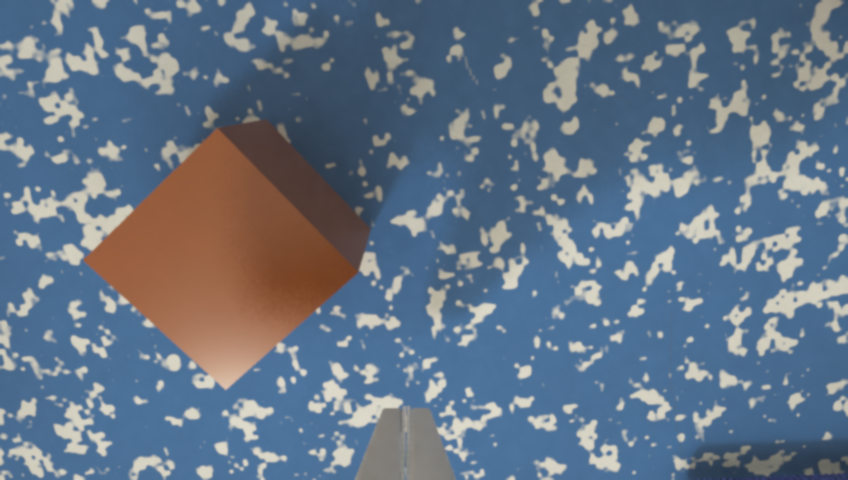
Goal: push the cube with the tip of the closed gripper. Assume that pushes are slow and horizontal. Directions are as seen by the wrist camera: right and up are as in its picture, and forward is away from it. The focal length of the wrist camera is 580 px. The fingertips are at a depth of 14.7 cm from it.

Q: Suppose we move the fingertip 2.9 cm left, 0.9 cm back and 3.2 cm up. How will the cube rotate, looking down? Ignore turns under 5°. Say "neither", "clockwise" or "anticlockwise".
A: neither

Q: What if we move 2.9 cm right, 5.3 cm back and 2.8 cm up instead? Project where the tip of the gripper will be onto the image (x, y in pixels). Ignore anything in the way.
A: (574, 350)
